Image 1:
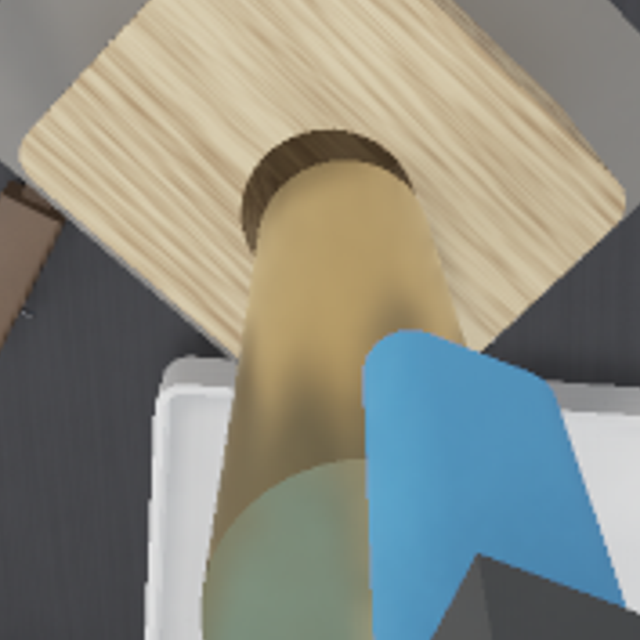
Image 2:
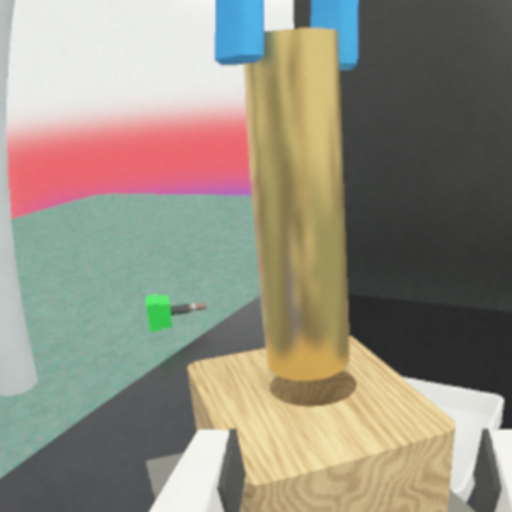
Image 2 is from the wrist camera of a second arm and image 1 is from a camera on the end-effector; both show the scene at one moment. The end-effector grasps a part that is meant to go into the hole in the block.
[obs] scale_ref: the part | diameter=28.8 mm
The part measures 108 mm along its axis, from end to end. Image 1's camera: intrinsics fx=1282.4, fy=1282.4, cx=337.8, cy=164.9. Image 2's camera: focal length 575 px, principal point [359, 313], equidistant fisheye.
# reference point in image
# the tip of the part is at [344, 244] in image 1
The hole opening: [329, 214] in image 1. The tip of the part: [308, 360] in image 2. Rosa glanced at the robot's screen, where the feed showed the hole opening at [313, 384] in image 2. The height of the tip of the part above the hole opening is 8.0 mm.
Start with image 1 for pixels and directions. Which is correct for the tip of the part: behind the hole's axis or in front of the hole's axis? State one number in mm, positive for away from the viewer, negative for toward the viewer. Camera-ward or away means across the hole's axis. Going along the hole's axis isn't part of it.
2.6

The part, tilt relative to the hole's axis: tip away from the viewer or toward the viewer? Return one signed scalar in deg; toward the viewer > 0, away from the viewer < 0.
-3

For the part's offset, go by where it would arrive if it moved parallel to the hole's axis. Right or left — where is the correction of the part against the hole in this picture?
Left

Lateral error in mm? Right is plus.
2.5 mm

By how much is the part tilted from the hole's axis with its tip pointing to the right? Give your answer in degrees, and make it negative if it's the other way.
-1
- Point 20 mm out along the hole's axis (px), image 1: [328, 254]
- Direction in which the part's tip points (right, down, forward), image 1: [-0.02, -0.23, 0.97]
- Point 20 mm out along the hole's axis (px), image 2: [311, 331]
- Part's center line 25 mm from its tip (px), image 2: [303, 292]
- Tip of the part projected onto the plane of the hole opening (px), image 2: [309, 380]
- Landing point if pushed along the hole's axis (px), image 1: [343, 229]

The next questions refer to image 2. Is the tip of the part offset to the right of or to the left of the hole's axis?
Left

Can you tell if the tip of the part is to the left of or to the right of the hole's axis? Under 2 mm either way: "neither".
neither

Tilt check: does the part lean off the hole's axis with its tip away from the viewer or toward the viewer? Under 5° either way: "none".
none

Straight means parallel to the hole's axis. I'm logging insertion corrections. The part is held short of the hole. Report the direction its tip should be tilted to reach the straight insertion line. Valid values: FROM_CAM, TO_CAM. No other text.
TO_CAM
